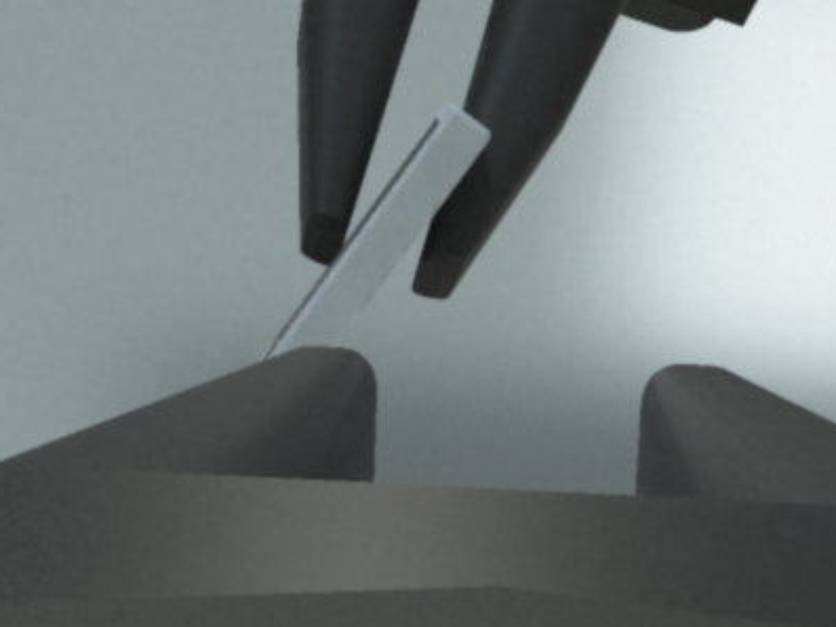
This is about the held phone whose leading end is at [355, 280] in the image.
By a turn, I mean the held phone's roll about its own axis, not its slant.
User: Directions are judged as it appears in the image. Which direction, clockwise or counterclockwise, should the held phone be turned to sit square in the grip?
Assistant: counterclockwise
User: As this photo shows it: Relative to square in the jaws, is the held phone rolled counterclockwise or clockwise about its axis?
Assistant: clockwise
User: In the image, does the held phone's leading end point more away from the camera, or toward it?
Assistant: toward
